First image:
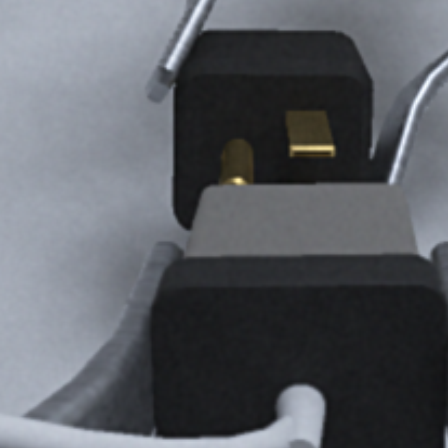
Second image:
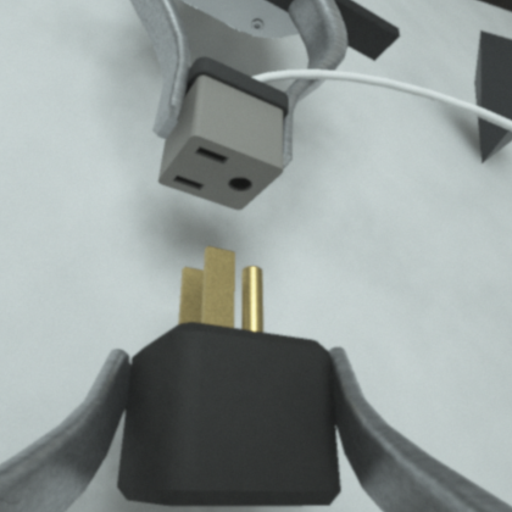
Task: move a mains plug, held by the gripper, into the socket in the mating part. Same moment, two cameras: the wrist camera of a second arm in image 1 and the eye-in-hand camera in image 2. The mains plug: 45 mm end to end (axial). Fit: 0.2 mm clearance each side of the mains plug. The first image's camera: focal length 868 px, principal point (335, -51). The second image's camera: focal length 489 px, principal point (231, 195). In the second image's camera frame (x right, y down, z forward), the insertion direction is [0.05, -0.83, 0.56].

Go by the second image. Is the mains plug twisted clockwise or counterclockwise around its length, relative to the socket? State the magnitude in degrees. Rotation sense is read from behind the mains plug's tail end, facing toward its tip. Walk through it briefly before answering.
Across its tip, its midline runs from (194, 256) to (261, 270)
Matched to the socket, that would run from (195, 256) to (260, 270)
So it's rolled about 2° counterclockwise
Final answer: 2 deg counterclockwise
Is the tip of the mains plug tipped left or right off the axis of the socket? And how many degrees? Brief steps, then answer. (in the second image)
Tip at (228, 263)
30 mm back along its center line: (226, 411)
If it were straight, that would be at (219, 409)
The difference has a component of 6.7 px right
At about 5.32 px/mm, that's 6.7 / 5.32 = 1.3 mm
Its tail end leans asin(1.3 / 30) = 2° that way, so its tip points left
Final answer: 2 deg left
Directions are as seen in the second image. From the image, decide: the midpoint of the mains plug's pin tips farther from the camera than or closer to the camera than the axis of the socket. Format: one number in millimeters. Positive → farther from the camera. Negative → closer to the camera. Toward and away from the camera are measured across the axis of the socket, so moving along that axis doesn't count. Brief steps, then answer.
The second image: tip at (228, 263), socket at (219, 176)
The first image: tip at (275, 195), socket at (304, 270)
Let g be the gap along the axis, d the offset away from the second image's camera, and s the offset to the right in the second image
s ≈ 3.7 mm
In the second image it looks 19.0 mm out along the axis: 0.81 g + 0.59 d - 0.01 s = 19.0
In the first image it looks 10.1 mm out along the axis: 0.49 g - 0.8 d + 0.35 s = 10.1
Solving: g = 21.8 mm, d = 2.3 mm
Final answer: +2.3
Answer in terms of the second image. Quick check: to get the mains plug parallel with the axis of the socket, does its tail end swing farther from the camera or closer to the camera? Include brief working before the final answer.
If it were straight, the mains plug would be seen about 64° from end-on
It's seen about 68° from end-on
Its tail end leans 68 - 64 = 4° farther from the camera, so its tip points closer to the camera
Final answer: closer
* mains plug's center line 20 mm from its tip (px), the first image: (273, 147)
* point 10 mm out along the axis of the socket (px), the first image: (305, 230)
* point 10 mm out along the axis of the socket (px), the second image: (216, 211)
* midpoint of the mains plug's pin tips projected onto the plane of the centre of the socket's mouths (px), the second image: (233, 183)
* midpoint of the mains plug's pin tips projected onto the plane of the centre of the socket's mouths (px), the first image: (267, 275)
